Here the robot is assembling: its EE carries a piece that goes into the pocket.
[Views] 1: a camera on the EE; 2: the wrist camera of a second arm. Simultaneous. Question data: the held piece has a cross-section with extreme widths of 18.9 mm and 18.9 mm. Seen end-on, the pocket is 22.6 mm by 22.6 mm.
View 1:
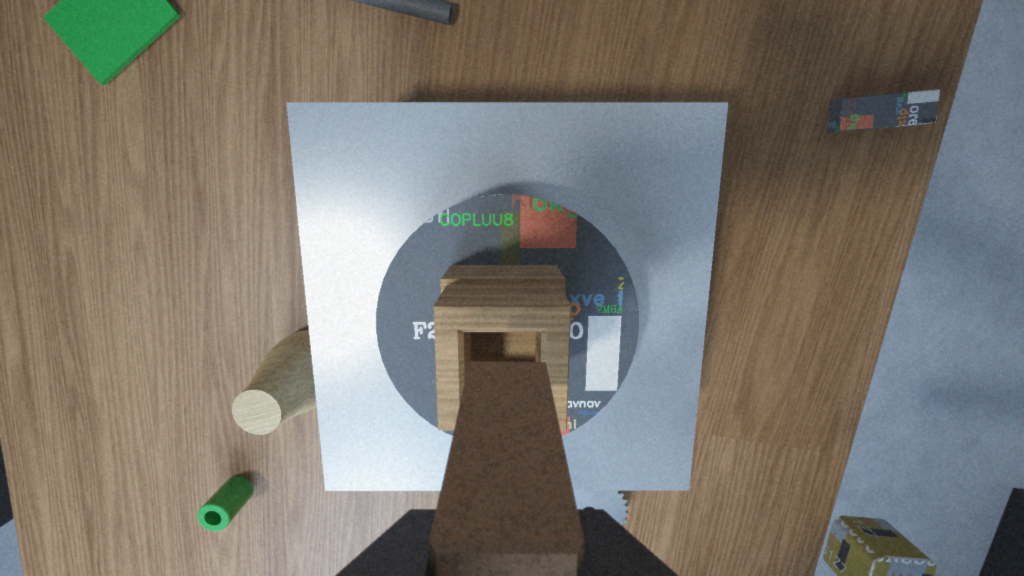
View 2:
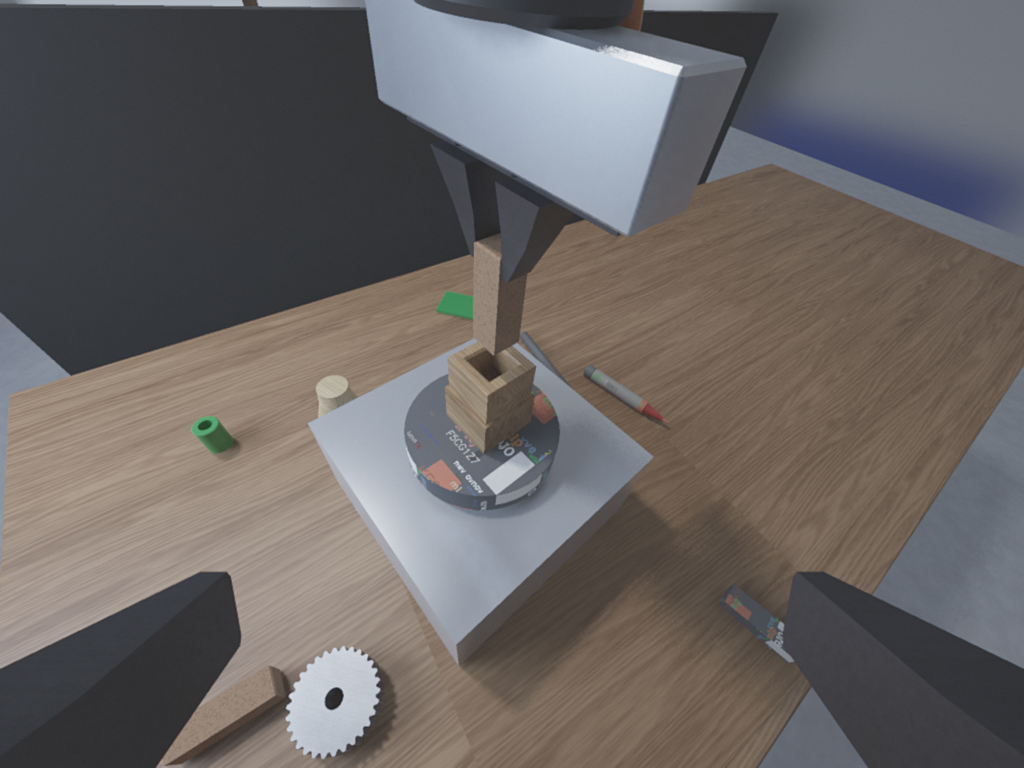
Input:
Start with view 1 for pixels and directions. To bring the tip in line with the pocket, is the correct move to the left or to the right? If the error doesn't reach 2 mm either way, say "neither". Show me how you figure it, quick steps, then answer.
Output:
Tip at [507, 395], pocket at [502, 370]
Gap along the axis ≈ 17.9 mm
Pushed straight in, it lands at [507, 368]
Its miss has a component of 5.0 px to the right
Scale that way ≈ 3.42 px/mm
Offset = 5.0 / 3.42 = 1.5 mm
Answer: neither
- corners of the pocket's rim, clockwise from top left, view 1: [462, 333], [541, 333], [540, 406], [464, 406]
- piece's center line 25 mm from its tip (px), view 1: [507, 449]
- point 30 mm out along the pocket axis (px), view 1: [501, 421]
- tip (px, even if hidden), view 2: [495, 340]
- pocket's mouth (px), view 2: [492, 361]
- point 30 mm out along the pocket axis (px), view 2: [494, 323]
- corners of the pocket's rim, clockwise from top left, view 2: [466, 358], [494, 343], [517, 363], [489, 380]
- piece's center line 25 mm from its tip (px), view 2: [498, 306]
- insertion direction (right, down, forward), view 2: [-0.08, 0.65, 0.75]
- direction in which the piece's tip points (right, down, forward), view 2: [-0.08, 0.66, 0.75]
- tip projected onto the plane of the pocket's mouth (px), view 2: [494, 362]
